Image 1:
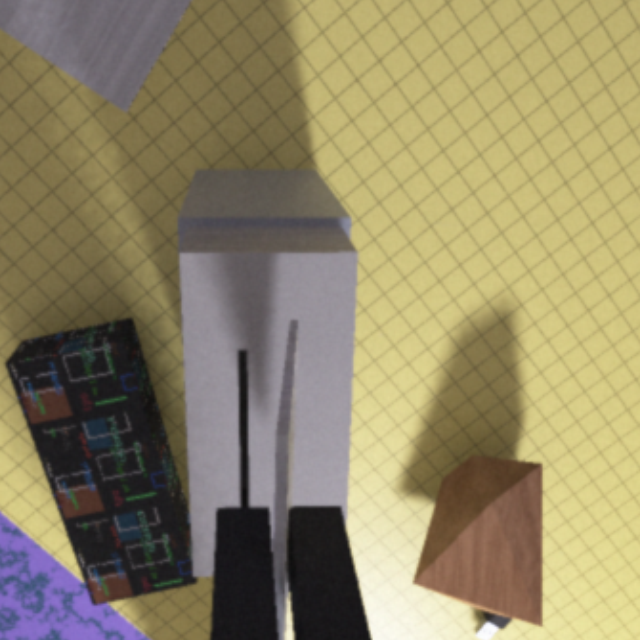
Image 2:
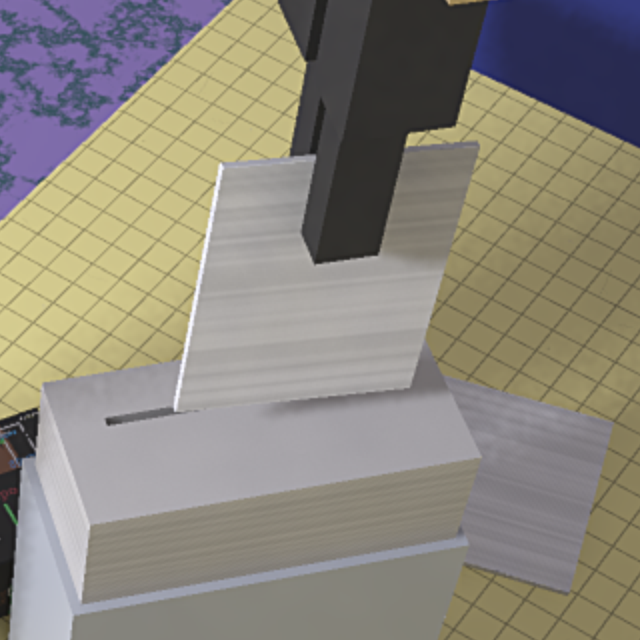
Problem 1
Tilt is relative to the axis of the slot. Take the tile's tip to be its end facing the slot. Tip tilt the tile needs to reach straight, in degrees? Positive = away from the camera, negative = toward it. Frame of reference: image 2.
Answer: +7°

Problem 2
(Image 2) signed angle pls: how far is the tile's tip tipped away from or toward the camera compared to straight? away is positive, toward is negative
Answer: -7°

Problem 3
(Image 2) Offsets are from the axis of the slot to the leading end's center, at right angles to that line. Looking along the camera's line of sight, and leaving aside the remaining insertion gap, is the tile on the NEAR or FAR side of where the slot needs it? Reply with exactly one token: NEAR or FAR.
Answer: NEAR

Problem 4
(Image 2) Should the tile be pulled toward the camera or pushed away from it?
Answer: pushed

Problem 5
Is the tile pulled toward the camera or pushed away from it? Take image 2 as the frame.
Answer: pulled

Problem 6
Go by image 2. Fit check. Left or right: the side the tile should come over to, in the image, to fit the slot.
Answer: Left

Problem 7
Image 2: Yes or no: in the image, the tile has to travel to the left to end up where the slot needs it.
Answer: Yes
